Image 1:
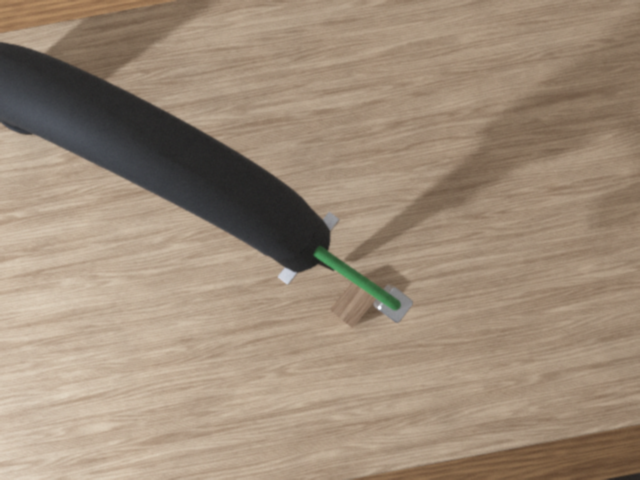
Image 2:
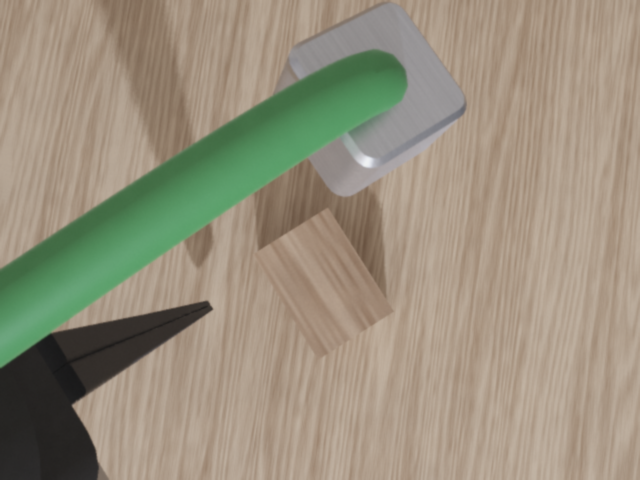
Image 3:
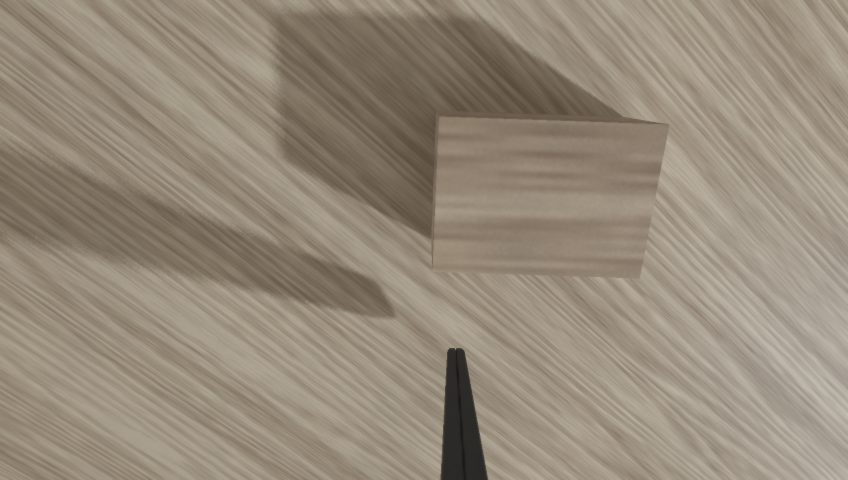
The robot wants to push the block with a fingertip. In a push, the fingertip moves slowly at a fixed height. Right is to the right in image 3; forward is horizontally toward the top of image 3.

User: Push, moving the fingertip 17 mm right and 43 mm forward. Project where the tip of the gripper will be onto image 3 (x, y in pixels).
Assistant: (521, 222)

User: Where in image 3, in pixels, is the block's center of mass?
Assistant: (533, 190)

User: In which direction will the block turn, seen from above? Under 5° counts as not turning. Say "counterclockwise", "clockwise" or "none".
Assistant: none

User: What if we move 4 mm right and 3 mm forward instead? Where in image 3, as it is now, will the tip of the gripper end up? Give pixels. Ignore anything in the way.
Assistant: (468, 349)
